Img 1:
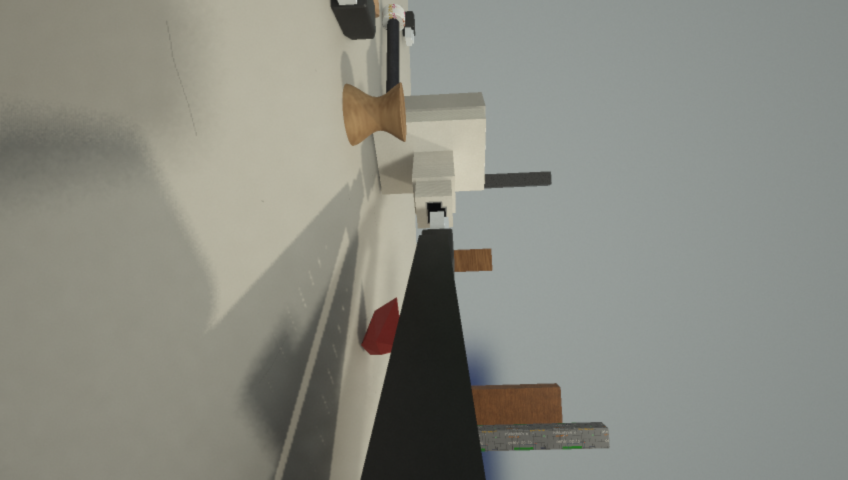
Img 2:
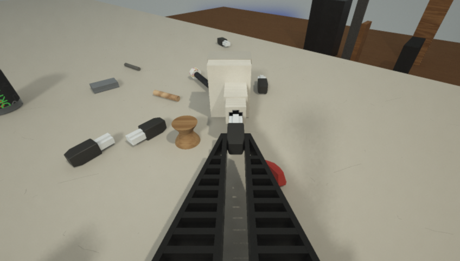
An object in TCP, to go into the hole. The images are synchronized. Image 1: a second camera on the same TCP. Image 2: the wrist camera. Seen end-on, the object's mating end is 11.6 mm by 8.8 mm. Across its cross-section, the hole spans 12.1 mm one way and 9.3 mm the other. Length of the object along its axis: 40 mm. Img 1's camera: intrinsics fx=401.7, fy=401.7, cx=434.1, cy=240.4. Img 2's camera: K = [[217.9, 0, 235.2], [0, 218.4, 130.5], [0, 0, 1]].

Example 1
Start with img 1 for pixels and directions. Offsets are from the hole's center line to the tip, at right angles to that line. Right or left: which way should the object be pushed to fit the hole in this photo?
It should be pushed to the left.
